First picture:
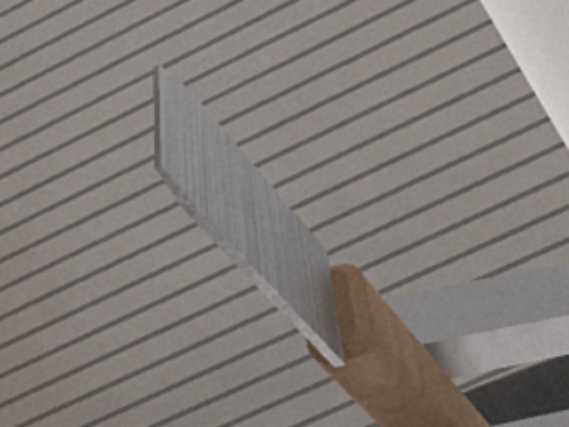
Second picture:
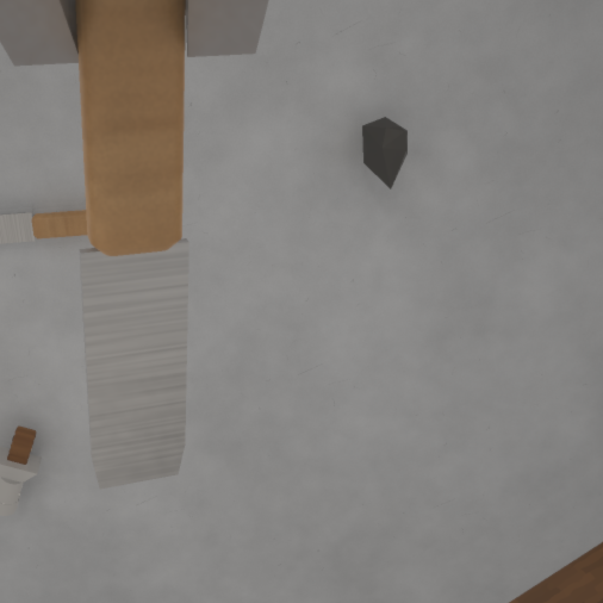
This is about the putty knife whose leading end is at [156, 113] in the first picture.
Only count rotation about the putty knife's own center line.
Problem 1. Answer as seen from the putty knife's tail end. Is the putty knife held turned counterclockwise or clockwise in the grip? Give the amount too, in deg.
15.2° counterclockwise

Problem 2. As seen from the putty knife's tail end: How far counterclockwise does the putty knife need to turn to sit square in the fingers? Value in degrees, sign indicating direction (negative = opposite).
-15.2

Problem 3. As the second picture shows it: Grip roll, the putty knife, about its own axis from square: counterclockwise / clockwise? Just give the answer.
Counterclockwise
